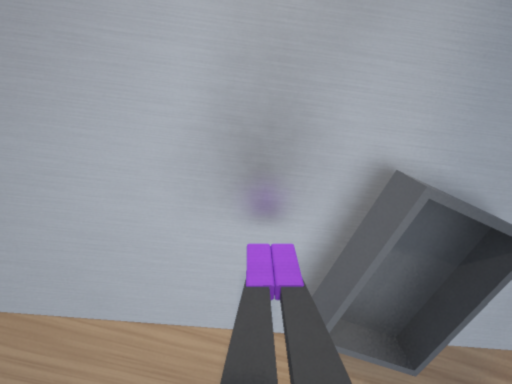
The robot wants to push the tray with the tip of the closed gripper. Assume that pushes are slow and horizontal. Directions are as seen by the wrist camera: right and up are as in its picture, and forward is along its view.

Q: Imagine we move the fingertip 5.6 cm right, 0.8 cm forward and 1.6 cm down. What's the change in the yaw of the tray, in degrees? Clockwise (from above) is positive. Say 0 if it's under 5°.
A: 0
